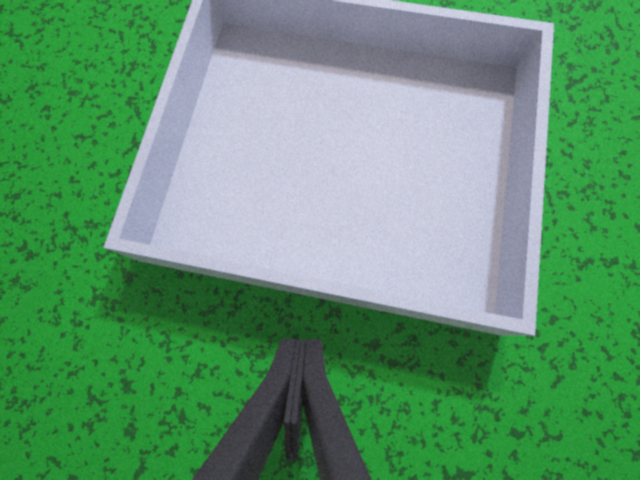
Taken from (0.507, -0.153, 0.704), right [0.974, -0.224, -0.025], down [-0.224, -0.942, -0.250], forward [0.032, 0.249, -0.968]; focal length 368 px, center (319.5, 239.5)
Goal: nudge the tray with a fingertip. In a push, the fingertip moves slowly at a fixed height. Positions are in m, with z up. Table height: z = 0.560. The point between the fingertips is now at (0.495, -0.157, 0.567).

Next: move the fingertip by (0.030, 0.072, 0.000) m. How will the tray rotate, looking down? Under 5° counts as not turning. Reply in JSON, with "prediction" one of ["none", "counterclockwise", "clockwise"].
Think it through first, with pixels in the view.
The push goes from (301, 354) to (336, 156).
In the view, it goes mostly up.
The center of mass is at (342, 150).
The push's line passes through the center of mass.
Pushing up, through the center of mass, slides it with almost no turn.
Answer: {"prediction": "none"}
